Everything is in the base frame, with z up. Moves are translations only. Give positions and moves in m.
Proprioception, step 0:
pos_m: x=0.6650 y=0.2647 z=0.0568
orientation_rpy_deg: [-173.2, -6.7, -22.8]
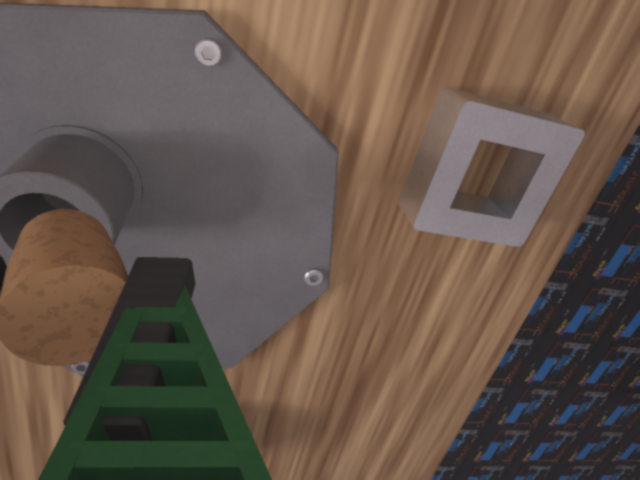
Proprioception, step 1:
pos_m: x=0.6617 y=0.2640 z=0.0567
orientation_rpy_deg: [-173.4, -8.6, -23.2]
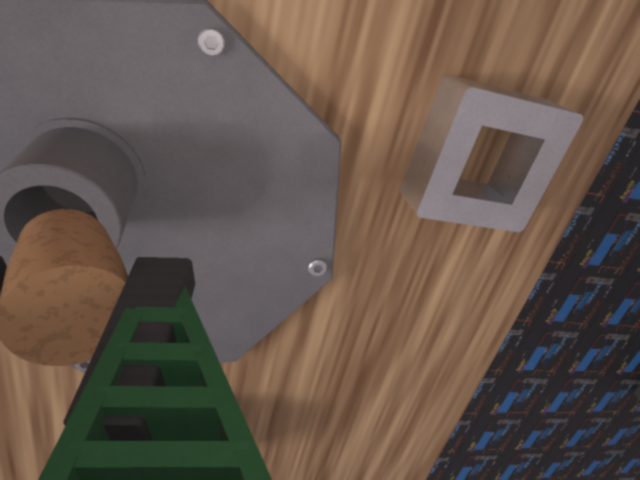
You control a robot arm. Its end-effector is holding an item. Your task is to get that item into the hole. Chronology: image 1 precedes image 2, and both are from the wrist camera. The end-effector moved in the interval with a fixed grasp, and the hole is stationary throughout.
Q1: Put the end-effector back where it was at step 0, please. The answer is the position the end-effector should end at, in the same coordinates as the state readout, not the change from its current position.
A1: x=0.6650 y=0.2647 z=0.0568

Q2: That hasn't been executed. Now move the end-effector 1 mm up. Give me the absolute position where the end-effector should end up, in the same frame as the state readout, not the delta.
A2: x=0.6617 y=0.2640 z=0.0577
